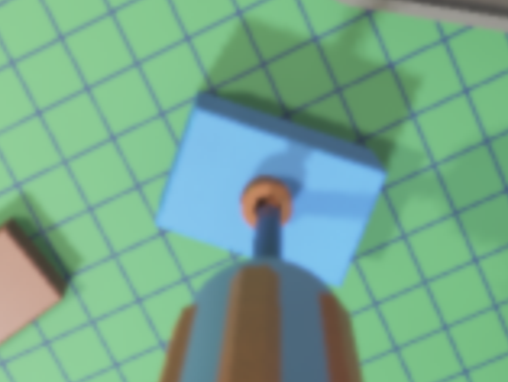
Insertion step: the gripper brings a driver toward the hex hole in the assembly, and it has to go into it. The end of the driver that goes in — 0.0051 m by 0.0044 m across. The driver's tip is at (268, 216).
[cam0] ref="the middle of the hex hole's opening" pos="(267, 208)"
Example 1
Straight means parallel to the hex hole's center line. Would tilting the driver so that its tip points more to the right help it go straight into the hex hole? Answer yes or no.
no

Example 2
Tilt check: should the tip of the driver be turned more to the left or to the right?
left

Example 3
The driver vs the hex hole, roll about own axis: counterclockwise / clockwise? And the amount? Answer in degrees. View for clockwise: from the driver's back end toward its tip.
Can't tell exactly from this view: somewhere between 7° counterclockwise and 37° counterclockwise. I'd look again from closer, or from another side.

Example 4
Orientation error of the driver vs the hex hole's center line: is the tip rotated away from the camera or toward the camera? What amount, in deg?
2° away

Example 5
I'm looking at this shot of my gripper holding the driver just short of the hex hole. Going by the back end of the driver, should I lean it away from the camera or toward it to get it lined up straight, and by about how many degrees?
Away from the camera, 2°
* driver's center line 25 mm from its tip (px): (267, 253)
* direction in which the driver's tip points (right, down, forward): [0.11, -0.28, 0.95]
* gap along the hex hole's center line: 5.6 mm
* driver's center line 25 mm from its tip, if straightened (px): (277, 256)
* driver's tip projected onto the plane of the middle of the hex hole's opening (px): (267, 208)
